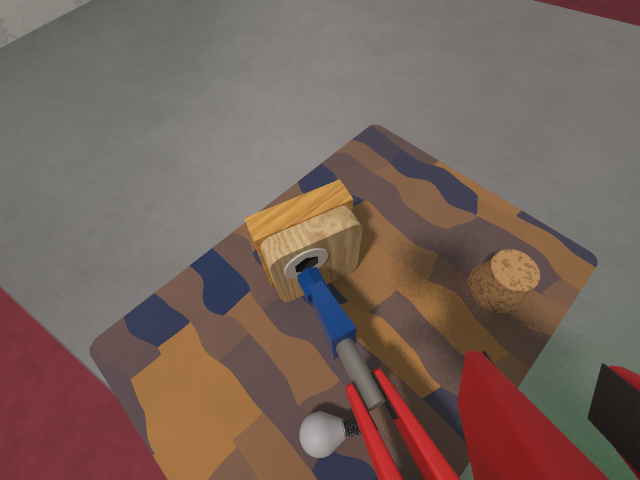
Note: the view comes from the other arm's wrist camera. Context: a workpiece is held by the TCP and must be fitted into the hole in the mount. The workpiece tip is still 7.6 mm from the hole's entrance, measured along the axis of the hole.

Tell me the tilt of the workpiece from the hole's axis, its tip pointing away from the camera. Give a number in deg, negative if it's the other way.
+5
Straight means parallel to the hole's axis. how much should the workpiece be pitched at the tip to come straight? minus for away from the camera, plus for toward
+5°
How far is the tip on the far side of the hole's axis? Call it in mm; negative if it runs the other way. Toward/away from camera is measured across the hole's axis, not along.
-1.0
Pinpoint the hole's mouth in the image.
x=307, y=264
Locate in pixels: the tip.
x=307, y=274
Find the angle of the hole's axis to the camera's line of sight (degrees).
65°
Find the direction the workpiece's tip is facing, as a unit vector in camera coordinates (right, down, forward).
[-0.43, -0.73, 0.54]
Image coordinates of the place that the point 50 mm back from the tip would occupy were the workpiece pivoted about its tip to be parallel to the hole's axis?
x=338, y=333
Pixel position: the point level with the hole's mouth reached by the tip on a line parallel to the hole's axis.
x=303, y=266
